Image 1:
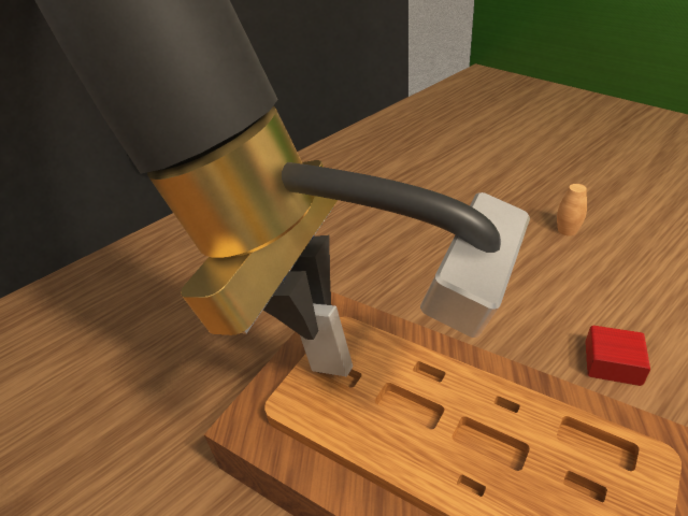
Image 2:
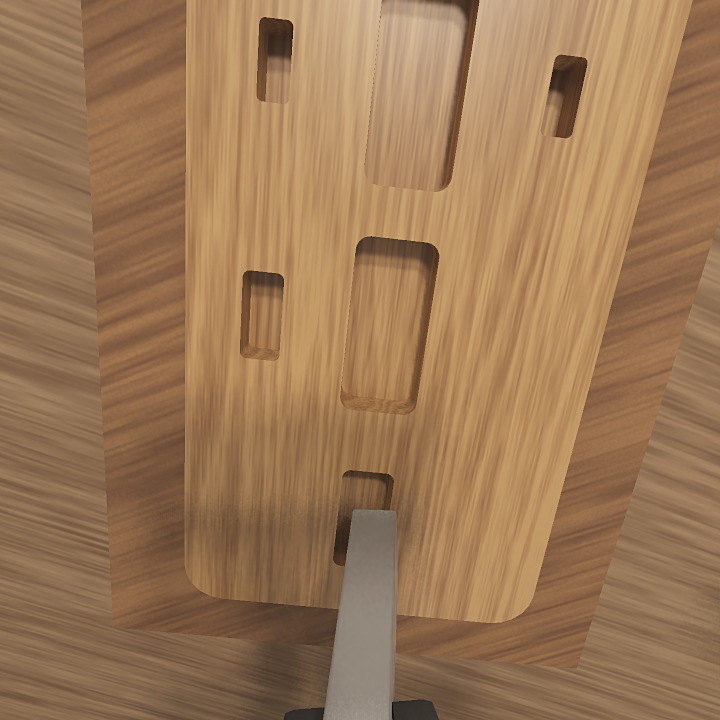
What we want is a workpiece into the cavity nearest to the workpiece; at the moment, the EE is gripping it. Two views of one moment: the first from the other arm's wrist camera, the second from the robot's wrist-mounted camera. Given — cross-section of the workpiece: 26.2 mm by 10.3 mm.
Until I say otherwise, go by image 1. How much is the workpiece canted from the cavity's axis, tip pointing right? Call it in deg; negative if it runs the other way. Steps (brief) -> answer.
Tip at (332, 369)
30 mm back along its center line: (321, 333)
If it were straight, that would be at (327, 338)
The difference has a component of 5.8 px left
At about 1.64 px/mm, that's 5.8 / 1.64 = 3.5 mm
Its rear end leans asin(3.5 / 30) = 7° that way, so its tip points right
Final answer: 7
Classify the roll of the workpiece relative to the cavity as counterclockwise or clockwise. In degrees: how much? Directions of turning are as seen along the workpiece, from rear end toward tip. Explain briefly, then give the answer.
Across its tip, its midline runs from (316, 366) to (349, 371)
Matched to the cavity, that would run from (317, 364) to (348, 373)
So it's rolled about 8° counterclockwise
Final answer: counterclockwise, 8°
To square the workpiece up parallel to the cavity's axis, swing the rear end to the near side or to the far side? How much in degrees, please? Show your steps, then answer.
Tip at (332, 369)
30 mm back along its center line: (321, 333)
If it were straight, that would be at (327, 338)
The difference has a component of 6.8 px to the far side
At about 1.23 px/mm, that's 6.8 / 1.23 = 5.5 mm
Its rear end leans asin(5.5 / 30) = 11° that way, so its tip points to the near side
Final answer: near side, 11°
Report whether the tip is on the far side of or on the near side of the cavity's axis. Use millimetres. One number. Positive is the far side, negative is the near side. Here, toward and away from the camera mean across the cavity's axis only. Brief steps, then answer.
Image 1: tip at (332, 369), cavity at (339, 372)
Image 2: tip at (376, 546), cavity at (362, 521)
Let g be the gap along the axis, d the offset away from image 1's camera, and s the offset to the right in image 1
s ≈ -4.0 mm
In image 1 it looks 2.7 mm out along the axis: 0.62 g + 0.79 d + 0.01 s = 2.7
In image 2 it looks 3.4 mm across the axis (right is positive): -0.84 d - 0.54 s = 3.4
Solving: g = 6.3 mm, d = -1.5 mm
Final answer: -1.5
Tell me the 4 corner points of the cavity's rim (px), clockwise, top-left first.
(326, 357), (363, 374), (352, 388), (315, 371)
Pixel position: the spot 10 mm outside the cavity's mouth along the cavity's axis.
(337, 362)
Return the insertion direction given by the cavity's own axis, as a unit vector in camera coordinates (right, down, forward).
[0.08, 0.77, 0.64]
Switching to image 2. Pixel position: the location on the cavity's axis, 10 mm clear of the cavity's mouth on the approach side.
(362, 547)
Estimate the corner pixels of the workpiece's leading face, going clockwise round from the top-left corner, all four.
(356, 509), (393, 510), (394, 579), (361, 577)
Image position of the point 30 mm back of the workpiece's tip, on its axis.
(366, 673)
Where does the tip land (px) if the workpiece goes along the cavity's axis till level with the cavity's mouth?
(375, 529)
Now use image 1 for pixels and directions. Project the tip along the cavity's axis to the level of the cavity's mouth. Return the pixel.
(333, 375)
